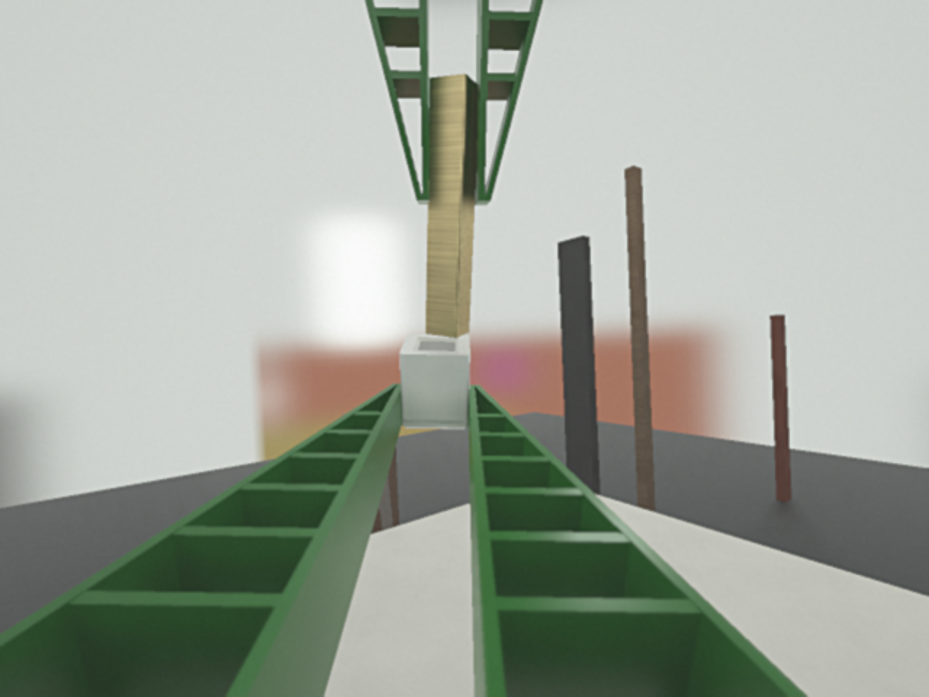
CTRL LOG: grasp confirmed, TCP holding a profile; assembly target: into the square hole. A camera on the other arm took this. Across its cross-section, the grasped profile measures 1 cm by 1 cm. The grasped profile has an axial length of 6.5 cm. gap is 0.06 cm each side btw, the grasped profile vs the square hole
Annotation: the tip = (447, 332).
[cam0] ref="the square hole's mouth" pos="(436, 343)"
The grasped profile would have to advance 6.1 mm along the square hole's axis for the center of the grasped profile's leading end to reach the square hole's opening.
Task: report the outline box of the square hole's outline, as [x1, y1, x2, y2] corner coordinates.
[416, 338, 455, 350]
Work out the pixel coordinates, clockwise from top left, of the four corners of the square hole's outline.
(420, 338), (455, 338), (454, 350), (416, 349)
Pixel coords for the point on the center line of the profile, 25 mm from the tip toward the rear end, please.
(450, 243)
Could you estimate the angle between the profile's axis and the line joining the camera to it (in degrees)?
78
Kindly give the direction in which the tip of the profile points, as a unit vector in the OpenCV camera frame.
[-0.04, 0.97, 0.24]
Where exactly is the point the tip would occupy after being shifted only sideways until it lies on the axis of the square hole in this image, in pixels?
(436, 324)
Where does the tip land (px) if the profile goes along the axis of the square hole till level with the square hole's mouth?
(447, 352)
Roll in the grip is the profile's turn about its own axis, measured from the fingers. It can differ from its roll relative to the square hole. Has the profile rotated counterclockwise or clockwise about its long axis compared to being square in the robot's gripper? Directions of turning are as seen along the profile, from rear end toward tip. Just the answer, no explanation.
clockwise
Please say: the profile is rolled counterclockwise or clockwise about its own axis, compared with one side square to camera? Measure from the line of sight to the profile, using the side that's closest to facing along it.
clockwise
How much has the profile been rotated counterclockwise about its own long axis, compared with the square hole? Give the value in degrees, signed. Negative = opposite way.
-23
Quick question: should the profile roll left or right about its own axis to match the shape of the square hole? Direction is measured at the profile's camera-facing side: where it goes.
right
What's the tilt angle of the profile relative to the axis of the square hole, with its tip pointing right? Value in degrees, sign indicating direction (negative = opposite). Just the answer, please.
-1
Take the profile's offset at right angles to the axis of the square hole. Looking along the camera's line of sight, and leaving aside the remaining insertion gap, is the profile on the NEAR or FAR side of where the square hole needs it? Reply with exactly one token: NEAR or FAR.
NEAR
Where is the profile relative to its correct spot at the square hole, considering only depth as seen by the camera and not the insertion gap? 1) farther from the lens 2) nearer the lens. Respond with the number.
2
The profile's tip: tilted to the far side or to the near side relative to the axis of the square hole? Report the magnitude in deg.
5° to the near side
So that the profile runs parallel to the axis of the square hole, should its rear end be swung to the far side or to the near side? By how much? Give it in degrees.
5° to the near side
